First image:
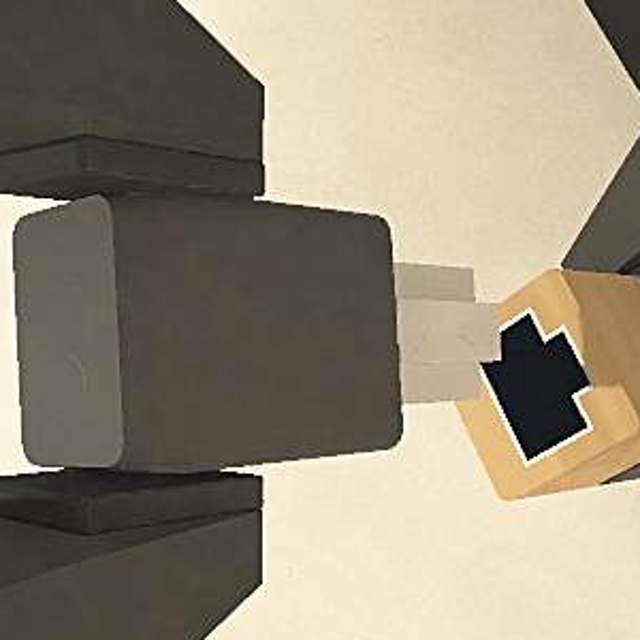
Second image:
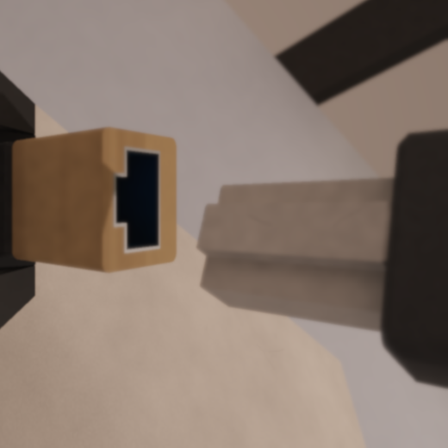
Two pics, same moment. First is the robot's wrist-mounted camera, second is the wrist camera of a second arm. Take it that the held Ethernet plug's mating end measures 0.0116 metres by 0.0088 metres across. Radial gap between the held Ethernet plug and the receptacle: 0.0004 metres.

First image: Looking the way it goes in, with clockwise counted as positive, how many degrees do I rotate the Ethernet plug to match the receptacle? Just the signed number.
-26
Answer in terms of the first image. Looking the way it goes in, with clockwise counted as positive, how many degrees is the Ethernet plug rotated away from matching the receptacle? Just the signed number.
+26
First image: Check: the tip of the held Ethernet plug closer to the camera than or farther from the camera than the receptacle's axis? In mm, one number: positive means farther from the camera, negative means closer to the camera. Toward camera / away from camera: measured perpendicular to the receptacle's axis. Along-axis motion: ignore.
1.7
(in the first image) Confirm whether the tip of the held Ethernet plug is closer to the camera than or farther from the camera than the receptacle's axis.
farther
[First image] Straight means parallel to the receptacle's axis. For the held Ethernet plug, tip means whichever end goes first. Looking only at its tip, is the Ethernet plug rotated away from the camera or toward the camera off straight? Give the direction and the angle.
Away from the camera, 2°
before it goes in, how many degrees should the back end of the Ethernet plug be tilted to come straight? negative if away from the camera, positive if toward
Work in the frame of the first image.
-2°
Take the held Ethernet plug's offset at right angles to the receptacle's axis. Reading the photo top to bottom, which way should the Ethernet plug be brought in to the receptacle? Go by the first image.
Toward the bottom
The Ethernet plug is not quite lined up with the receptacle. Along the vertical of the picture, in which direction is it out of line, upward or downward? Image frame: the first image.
Upward
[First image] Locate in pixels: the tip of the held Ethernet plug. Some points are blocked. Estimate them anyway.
(447, 336)
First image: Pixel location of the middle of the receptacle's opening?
(528, 387)
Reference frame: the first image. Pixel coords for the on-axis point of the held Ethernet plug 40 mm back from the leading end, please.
(98, 335)
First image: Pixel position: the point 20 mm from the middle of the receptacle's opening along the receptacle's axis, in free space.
(398, 393)
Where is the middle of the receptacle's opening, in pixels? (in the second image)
(142, 199)
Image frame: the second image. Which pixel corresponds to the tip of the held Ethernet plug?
(223, 246)
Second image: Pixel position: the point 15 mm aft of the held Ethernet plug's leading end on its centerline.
(404, 257)
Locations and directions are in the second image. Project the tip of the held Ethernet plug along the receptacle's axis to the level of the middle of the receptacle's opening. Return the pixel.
(139, 239)
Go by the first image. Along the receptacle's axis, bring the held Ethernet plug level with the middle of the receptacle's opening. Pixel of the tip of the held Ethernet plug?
(512, 337)
